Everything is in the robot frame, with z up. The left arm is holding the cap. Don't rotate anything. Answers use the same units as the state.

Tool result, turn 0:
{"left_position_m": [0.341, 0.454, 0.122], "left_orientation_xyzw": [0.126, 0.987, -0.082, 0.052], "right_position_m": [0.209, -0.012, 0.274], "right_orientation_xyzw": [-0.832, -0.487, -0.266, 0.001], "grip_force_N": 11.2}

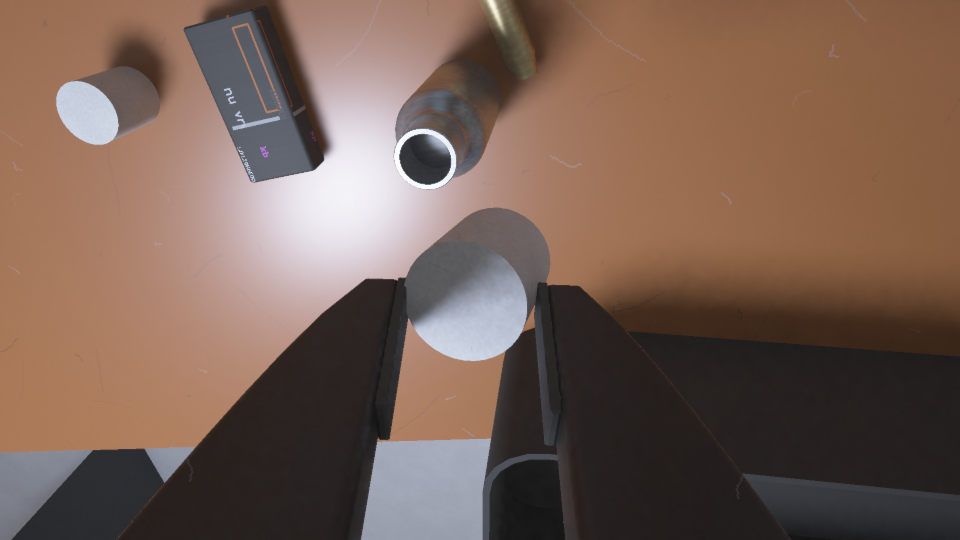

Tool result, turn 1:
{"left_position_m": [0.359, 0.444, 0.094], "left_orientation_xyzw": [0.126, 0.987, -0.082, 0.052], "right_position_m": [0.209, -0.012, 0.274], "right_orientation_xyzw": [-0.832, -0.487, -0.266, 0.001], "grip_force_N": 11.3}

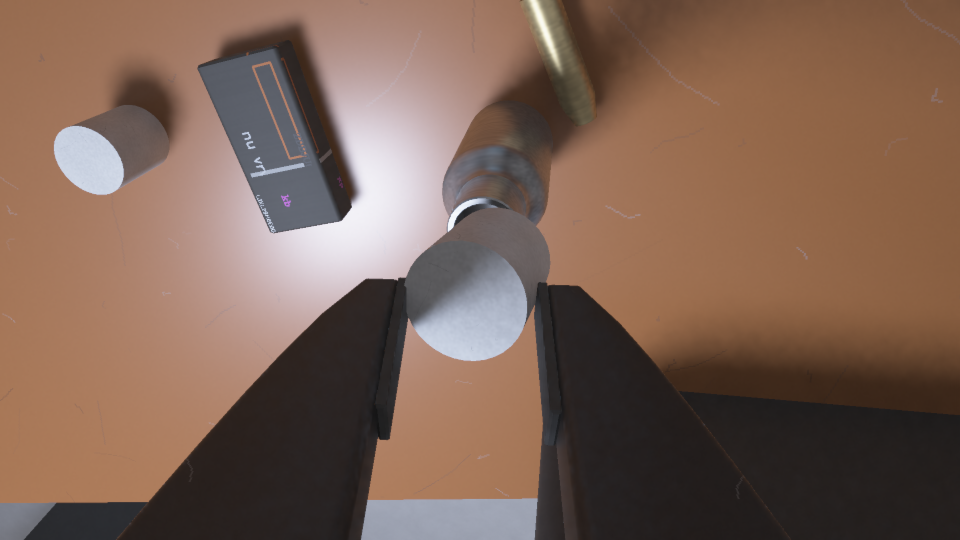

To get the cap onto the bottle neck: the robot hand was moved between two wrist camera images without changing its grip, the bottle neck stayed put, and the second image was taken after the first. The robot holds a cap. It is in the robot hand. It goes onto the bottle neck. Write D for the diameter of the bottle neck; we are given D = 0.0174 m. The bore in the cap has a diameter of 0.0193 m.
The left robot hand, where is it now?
[0.359, 0.444, 0.094]
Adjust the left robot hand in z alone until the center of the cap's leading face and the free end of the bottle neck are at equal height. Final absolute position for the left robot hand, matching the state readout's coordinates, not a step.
[0.359, 0.444, 0.082]
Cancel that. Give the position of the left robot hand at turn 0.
[0.341, 0.454, 0.122]
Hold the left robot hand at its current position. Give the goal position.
[0.359, 0.444, 0.094]
